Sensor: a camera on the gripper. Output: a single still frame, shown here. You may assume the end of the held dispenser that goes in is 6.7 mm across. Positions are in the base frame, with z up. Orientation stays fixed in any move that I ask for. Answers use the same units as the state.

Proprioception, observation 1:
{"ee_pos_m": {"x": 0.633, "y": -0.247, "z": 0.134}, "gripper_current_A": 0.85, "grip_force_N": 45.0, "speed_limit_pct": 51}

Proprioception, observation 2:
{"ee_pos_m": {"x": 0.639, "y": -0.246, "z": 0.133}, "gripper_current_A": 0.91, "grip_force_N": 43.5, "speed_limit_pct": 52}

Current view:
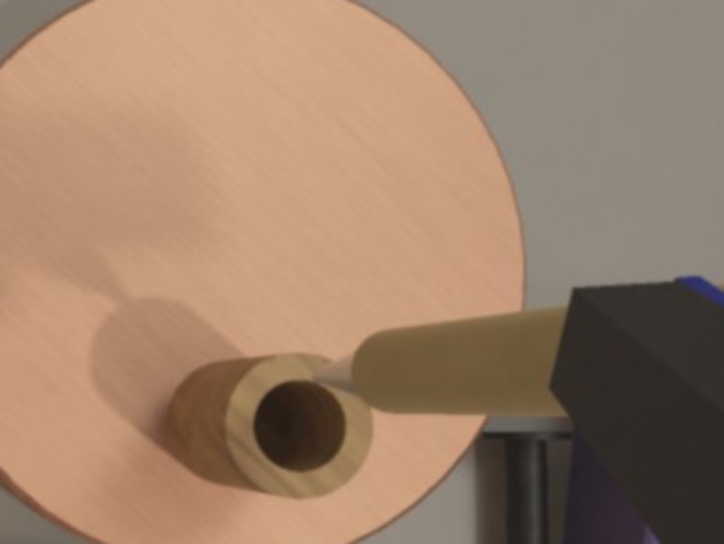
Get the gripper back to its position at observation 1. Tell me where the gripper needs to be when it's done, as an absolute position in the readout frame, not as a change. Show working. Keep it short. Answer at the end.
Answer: Now at {"x": 0.639, "y": -0.246, "z": 0.133}
Move by {"x": -0.006, "y": -0.001, "z": 0.001}
x: 0.639 - 0.006 = 0.633
y: -0.246 - 0.001 = -0.247
z: 0.133 + 0.001 = 0.134
So: {"x": 0.633, "y": -0.247, "z": 0.134}
